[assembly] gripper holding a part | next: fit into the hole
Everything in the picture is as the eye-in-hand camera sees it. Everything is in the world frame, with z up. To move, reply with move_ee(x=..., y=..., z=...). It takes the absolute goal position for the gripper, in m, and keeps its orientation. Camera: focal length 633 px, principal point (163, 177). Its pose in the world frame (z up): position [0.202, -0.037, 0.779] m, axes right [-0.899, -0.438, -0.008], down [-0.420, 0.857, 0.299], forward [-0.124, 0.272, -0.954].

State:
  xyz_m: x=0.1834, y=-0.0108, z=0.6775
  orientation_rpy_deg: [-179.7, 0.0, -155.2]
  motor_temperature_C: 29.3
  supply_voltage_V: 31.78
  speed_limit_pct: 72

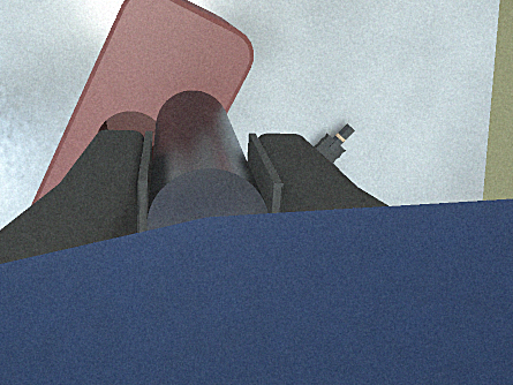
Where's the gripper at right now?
x=0.1834, y=-0.0108, z=0.6775
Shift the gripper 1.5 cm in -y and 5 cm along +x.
move_ee(x=0.2334, y=-0.0258, z=0.6775)
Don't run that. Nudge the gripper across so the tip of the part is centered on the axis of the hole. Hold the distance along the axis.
move_ee(x=0.1928, y=0.0017, z=0.6775)
